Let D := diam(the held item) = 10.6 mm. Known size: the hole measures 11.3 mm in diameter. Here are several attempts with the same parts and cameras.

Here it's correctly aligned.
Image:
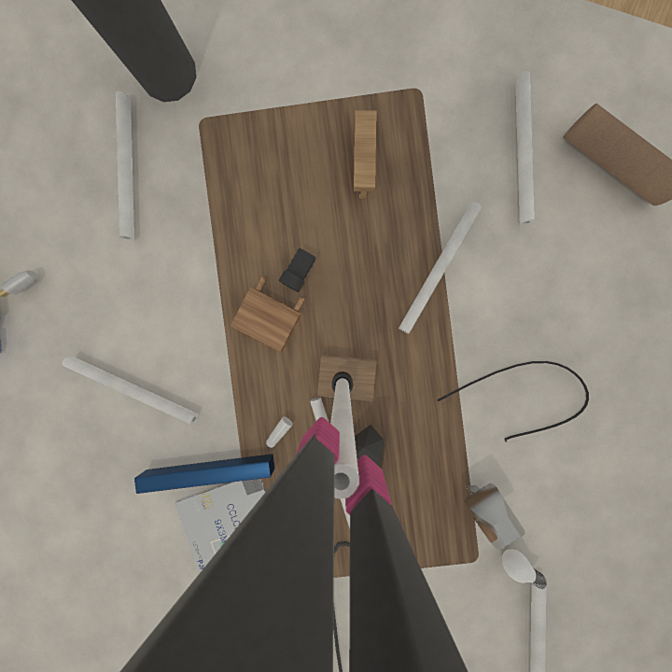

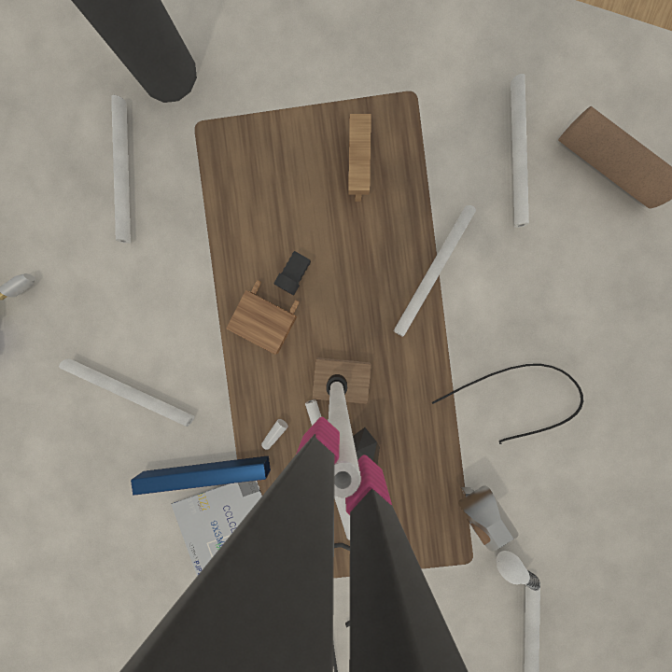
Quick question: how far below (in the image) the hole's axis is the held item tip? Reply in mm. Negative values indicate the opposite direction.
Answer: 0
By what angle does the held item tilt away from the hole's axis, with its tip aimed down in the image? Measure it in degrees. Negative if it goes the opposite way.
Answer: 2
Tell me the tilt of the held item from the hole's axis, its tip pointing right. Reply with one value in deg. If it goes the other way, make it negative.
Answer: -2
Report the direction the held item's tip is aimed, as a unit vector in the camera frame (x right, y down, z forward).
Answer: [-0.02, 0.01, 1.00]

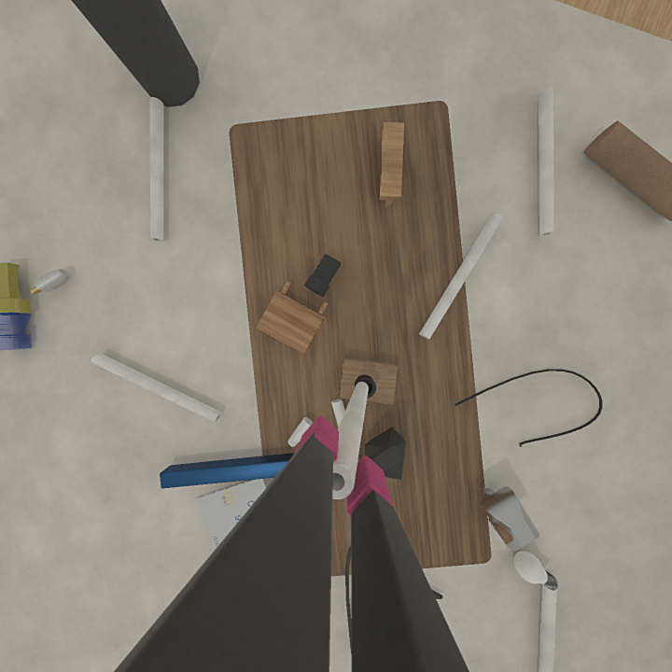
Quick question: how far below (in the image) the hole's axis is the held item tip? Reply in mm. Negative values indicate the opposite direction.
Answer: -1
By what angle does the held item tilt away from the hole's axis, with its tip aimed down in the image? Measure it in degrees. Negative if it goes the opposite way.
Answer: 1
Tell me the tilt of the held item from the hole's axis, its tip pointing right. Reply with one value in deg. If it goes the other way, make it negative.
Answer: 8
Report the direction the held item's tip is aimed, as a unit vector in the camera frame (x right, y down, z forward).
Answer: [0.15, 0.01, 0.99]

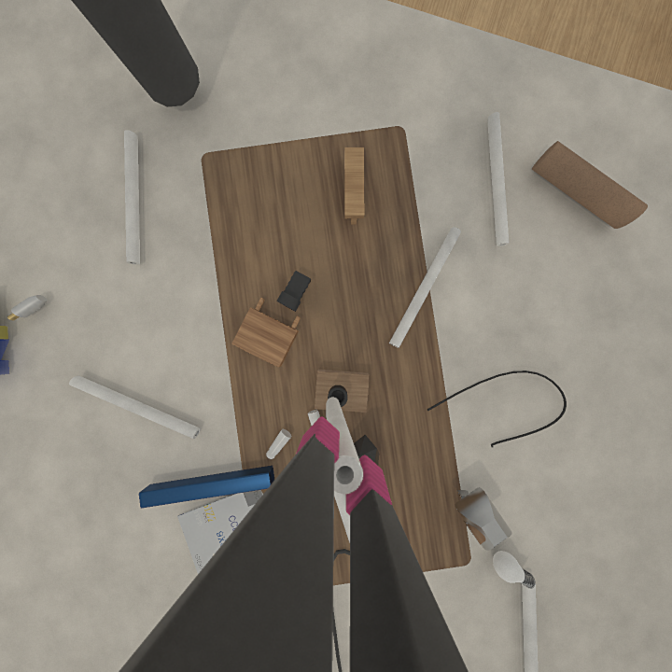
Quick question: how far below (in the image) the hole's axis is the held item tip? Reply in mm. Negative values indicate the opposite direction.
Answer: 1
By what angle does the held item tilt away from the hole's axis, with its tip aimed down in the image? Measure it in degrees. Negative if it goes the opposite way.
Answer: 6
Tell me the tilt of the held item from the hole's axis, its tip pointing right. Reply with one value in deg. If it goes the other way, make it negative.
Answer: -3
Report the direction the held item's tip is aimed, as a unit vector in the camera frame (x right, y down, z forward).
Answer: [-0.05, 0.12, 0.99]

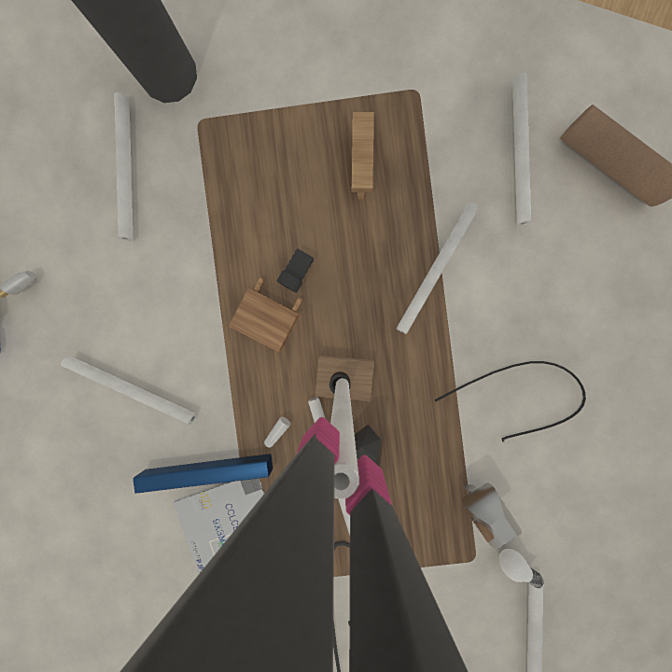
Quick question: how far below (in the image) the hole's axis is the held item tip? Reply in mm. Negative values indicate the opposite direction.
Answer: 0
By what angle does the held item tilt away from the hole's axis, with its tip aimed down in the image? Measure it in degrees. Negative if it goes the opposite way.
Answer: 0
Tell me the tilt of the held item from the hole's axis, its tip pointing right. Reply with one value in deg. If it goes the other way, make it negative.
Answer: 0
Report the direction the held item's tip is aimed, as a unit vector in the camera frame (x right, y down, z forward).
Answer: [0.02, -0.01, 1.00]

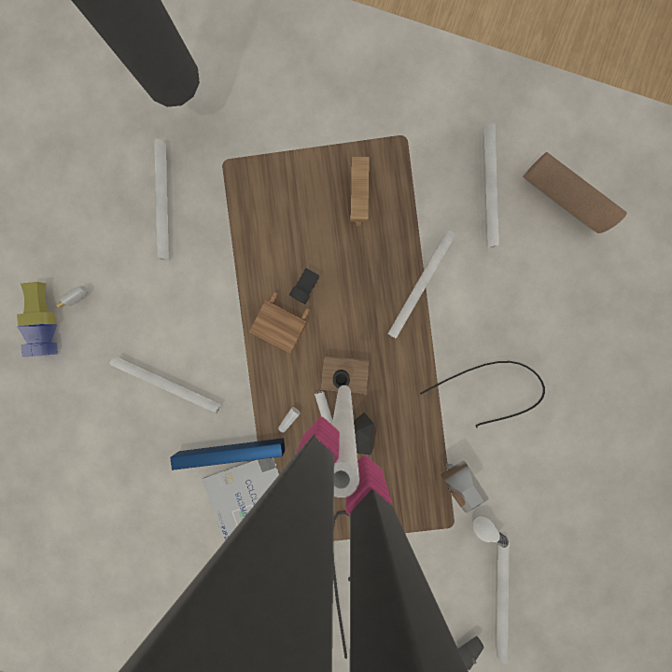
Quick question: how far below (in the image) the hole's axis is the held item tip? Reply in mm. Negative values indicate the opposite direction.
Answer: 0
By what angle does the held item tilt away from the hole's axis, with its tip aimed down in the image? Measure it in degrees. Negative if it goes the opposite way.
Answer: 3
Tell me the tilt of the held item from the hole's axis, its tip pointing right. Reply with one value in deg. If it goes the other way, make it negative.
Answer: 1
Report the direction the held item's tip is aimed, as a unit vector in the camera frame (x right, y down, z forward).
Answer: [0.03, 0.04, 1.00]

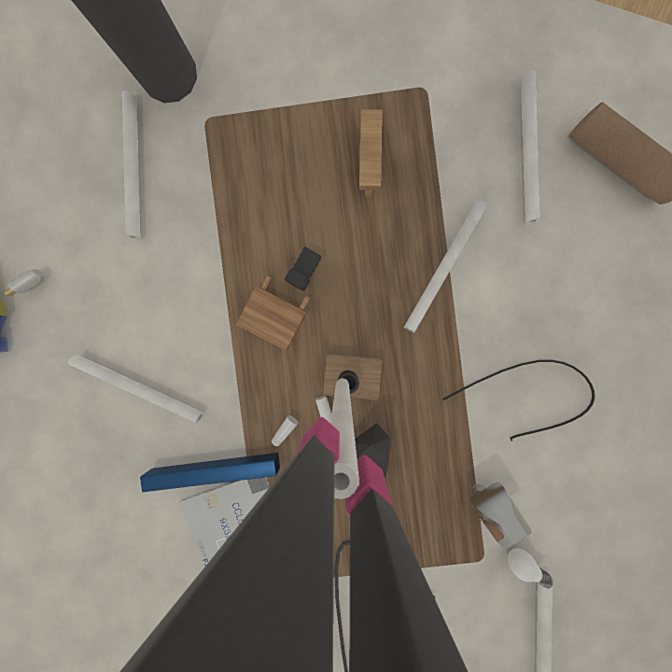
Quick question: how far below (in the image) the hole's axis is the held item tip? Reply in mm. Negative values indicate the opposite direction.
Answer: 1
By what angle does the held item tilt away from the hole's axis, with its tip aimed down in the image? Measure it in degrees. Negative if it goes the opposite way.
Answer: 0
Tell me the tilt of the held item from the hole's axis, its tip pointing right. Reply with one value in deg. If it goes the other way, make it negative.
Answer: 0
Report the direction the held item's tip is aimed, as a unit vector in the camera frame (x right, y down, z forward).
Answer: [0.02, -0.01, 1.00]

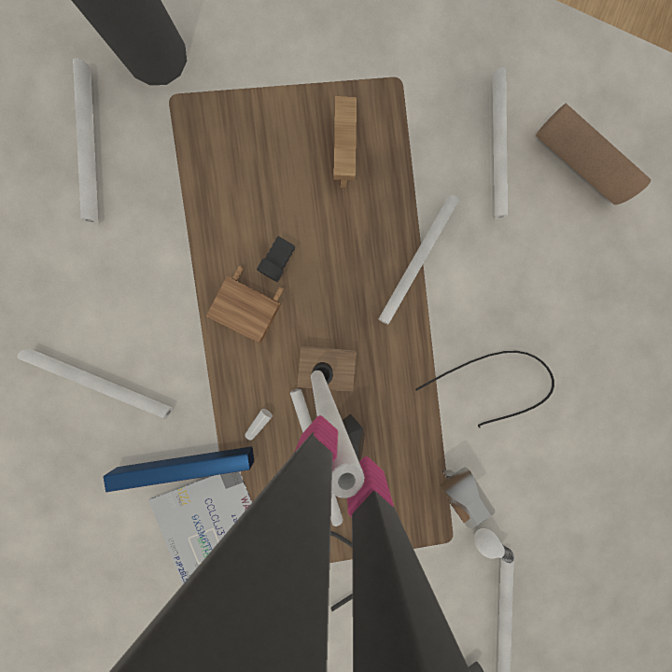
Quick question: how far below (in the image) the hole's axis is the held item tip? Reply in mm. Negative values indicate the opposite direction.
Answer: 1
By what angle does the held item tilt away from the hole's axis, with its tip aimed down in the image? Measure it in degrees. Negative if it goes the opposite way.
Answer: -2
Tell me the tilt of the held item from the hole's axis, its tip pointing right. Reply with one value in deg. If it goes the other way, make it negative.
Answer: -6
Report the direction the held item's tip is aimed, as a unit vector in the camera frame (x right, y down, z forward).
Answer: [-0.15, -0.06, 0.99]
